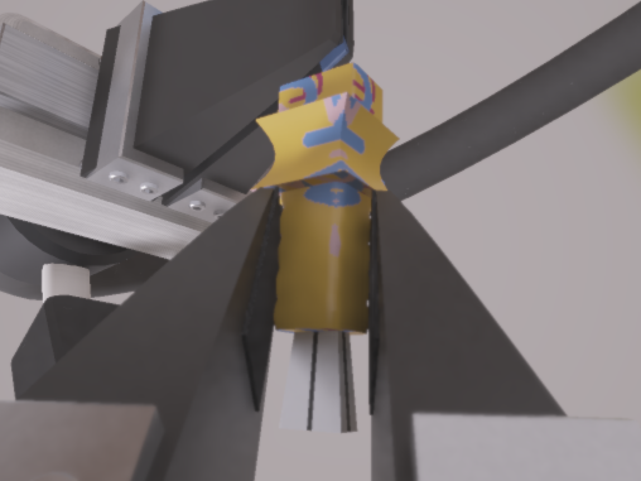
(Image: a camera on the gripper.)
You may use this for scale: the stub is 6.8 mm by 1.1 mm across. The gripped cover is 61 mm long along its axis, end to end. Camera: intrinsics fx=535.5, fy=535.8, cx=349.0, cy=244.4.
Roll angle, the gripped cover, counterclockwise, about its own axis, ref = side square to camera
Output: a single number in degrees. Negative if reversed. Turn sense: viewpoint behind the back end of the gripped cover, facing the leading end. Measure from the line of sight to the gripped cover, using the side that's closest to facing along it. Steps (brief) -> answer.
Across its leading end, its midline runs from [296, 99] to [370, 76]
Square to the camera, that would run from [287, 85] to [375, 90]
So it's rolled about 35° counterclockwise
So: 35

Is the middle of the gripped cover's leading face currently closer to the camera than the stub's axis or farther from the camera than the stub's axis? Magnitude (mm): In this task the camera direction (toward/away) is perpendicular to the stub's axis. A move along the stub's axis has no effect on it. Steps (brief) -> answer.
Leading end at [331, 88], stub at [336, 62]
Gap along the axis ≈ 11.3 mm
Pushed straight on, it lands at [319, 49]
Its miss has a component of 17.5 px closer to the camera
Scale that way ≈ 4.0 px/mm
Offset = 17.5 / 4.0 = 4.4 mm
So: closer, 4.4 mm

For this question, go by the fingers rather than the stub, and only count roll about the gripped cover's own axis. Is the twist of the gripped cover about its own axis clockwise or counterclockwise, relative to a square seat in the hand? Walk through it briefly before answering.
Across its leading end, its midline runs from [296, 99] to [370, 76]
Square in the fingers, that would run from [287, 86] to [376, 89]
So it's rolled about 32° counterclockwise
So: counterclockwise

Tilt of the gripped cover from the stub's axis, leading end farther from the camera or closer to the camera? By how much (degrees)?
closer, 14 deg

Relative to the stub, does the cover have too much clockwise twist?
Yes.

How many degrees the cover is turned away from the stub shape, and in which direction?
9° clockwise

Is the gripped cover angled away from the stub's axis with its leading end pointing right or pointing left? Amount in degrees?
right, 18 deg

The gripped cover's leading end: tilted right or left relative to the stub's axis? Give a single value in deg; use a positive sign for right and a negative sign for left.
18
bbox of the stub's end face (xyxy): [322, 49, 349, 74]
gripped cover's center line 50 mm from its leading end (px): [320, 358]
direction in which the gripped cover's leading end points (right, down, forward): [0.03, -0.97, 0.25]
